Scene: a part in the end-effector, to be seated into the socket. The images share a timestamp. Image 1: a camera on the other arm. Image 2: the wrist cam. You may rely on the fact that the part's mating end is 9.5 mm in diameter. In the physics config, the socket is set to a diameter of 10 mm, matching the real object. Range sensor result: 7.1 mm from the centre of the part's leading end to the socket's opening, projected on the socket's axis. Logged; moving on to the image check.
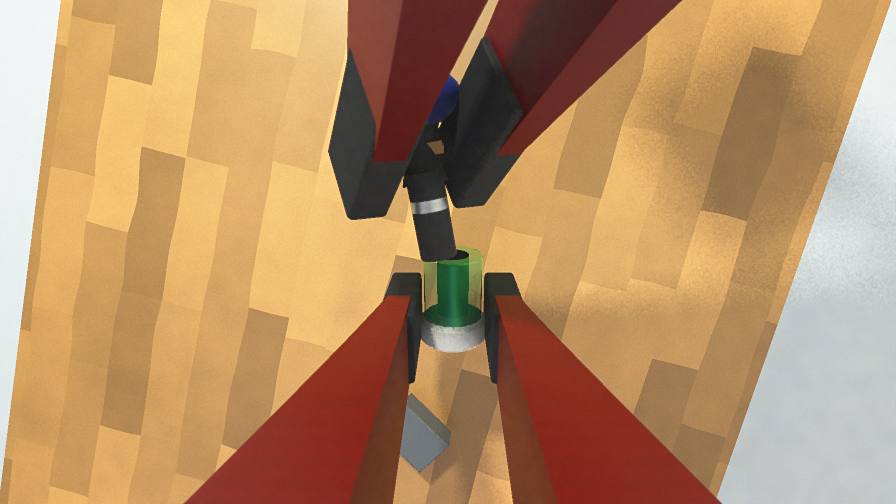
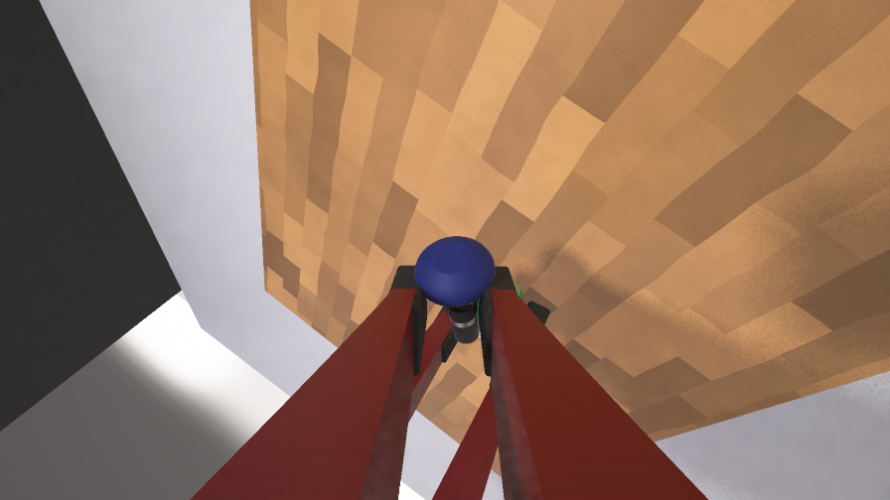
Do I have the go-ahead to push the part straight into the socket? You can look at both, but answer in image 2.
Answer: No. Tilt the part's tail end 7.2 deg right and 8.5 deg closer to the camera, pivoting on its tip. Shift the part 11.1 mm right and 19.4 mm farther from the camera. Then slide it straight in.
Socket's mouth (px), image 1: (452, 254)
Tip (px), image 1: (439, 256)
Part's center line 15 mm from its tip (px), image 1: (428, 200)
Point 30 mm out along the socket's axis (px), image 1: (452, 155)
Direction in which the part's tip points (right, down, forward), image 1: [0.17, 0.95, 0.25]
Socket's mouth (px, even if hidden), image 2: (500, 296)
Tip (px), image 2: (466, 332)
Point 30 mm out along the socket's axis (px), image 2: (506, 261)
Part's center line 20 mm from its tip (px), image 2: (461, 304)
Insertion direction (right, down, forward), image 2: [0.02, 0.47, 0.88]
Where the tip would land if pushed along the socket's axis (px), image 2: (466, 339)
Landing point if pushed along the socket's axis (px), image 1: (439, 282)
